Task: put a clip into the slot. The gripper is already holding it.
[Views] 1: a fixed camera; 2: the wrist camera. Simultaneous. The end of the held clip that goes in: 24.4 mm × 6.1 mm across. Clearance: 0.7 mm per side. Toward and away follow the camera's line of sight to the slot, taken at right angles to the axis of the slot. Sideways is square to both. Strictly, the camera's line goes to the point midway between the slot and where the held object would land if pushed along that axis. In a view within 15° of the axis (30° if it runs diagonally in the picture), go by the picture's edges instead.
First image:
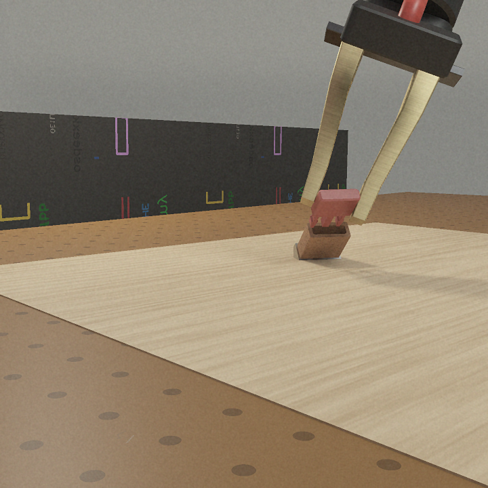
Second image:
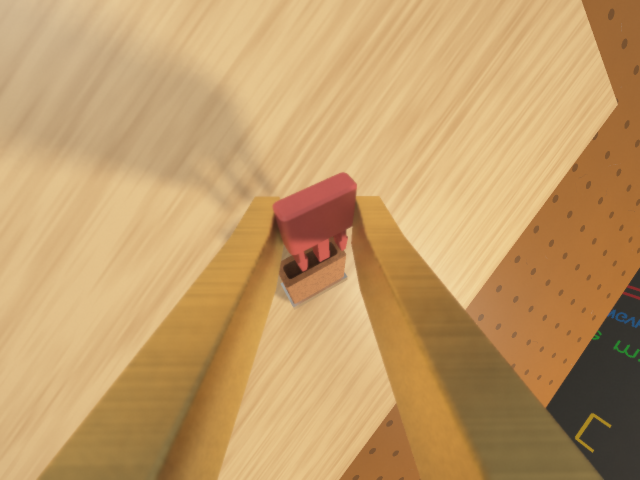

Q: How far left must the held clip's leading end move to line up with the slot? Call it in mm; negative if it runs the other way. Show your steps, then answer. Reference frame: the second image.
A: Tip at (321, 254), slot at (310, 259)
Gap along the axis ≈ 5.0 mm
Pushed straight in, it lands at (321, 259)
Its miss has a component of 11.1 px right
Scale that way ≈ 2.18 px/mm
Offset = 11.1 / 2.18 = 5.1 mm
Final answer: 5.1

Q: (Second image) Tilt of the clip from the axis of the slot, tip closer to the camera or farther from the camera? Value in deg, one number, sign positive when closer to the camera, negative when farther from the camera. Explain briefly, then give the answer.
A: If it were straight, the clip would be seen about 24° from end-on
It's seen about 30° from end-on
Its rear end leans 30 - 24 = 6° farther from the camera, so its tip points closer to the camera
Final answer: 6

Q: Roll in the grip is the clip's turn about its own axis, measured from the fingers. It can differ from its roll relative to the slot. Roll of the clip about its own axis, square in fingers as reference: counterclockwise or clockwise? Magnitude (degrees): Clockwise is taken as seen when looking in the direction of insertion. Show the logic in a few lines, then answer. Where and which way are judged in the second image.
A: Across its tip, its midline runs from (299, 266) to (342, 243)
Square in the fingers, that would run from (296, 255) to (346, 253)
So it's rolled about 29° counterclockwise
Final answer: Counterclockwise, 29°

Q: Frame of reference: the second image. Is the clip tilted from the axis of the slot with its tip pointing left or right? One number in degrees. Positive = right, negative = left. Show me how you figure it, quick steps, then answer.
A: Tip at (321, 254)
30 mm back along its center line: (317, 212)
If it were straight, that would be at (318, 219)
The difference has a component of 0.3 px left
At about 2.87 px/mm, that's 0.3 / 2.87 = 0.1 mm
Its rear end leans asin(0.1 / 30) = 0° that way
Final answer: 0

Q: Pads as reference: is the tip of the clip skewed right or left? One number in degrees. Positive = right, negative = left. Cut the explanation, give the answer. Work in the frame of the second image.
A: 3

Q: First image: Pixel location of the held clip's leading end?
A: (324, 223)

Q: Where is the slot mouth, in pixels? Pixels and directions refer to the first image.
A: (329, 229)

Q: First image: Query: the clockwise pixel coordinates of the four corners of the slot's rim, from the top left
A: (311, 225), (344, 225), (346, 233), (313, 234)

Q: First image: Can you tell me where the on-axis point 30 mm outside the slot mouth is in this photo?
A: (341, 205)

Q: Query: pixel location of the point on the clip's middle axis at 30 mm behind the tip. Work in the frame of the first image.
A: (336, 201)

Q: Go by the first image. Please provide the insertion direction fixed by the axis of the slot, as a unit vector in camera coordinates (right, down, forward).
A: [-0.18, 0.55, 0.82]

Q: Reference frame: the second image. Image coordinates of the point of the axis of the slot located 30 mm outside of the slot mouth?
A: (304, 227)

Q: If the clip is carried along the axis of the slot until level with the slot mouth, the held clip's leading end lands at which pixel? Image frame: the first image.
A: (322, 227)

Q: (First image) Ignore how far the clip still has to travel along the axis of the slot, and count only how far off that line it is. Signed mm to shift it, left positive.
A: -5.1 mm

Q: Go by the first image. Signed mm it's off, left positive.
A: 5.1 mm

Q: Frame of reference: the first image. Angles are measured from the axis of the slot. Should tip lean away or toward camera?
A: toward
